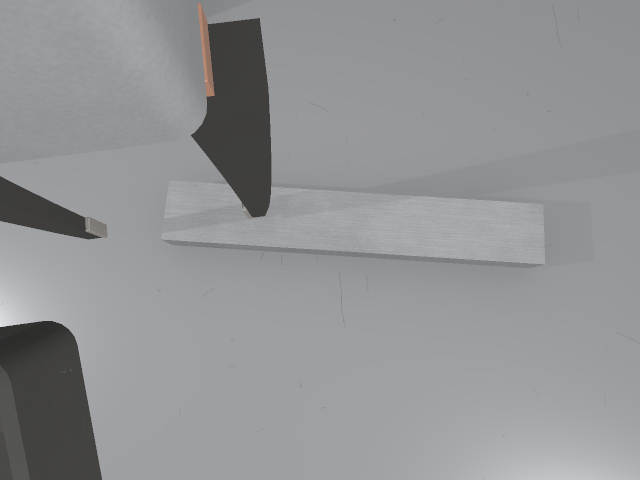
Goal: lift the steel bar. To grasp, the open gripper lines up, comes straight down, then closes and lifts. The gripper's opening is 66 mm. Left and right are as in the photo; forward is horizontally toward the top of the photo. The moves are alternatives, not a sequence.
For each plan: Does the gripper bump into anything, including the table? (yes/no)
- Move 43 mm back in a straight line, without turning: no
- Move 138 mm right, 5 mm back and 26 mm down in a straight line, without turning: yes
